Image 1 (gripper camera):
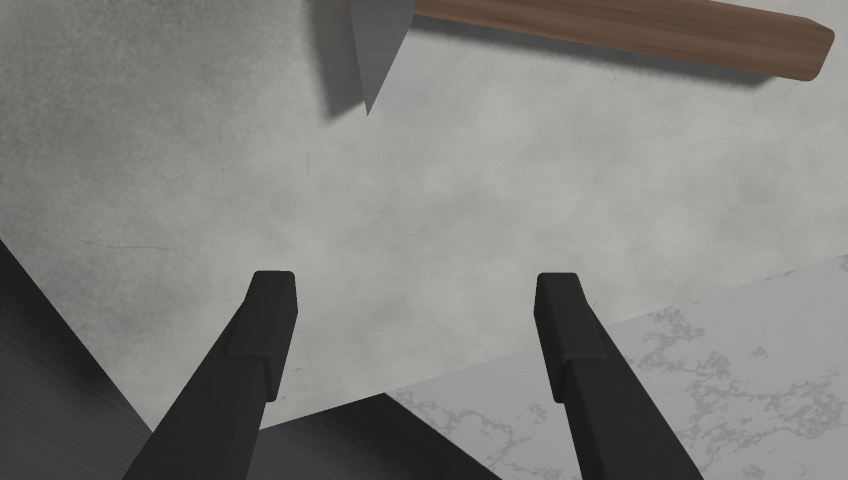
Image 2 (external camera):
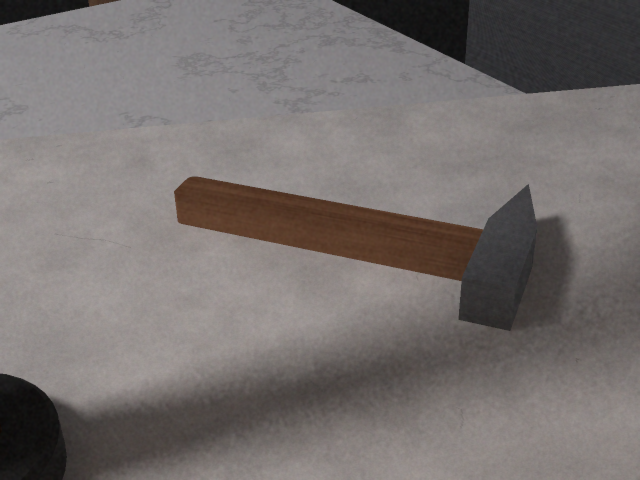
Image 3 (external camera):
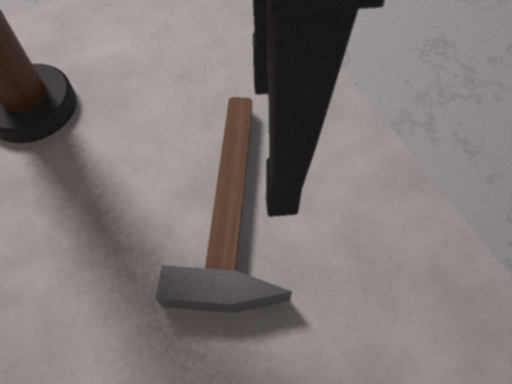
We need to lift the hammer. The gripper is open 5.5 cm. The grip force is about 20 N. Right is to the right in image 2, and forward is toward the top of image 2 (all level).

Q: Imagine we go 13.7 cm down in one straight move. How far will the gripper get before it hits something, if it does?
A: All the way
